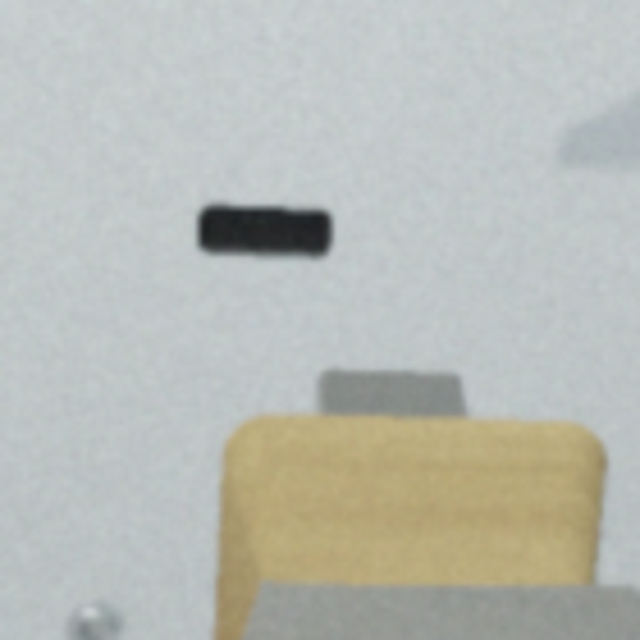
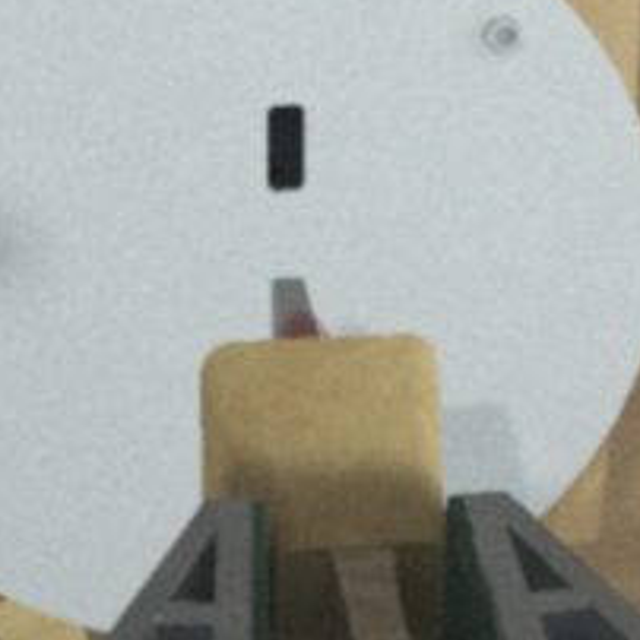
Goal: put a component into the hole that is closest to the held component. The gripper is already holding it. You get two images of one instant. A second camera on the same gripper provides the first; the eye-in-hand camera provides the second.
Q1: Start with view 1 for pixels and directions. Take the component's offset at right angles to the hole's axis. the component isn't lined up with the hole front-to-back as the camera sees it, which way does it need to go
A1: forward, toward the camera
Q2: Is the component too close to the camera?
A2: No.
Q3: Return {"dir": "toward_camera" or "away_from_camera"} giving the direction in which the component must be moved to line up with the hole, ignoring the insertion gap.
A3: {"dir": "toward_camera"}
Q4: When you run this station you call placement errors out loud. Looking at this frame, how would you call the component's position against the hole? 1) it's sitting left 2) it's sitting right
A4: 2
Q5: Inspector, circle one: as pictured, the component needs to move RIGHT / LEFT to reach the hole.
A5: Left
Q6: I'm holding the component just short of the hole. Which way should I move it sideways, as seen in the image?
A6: Left.
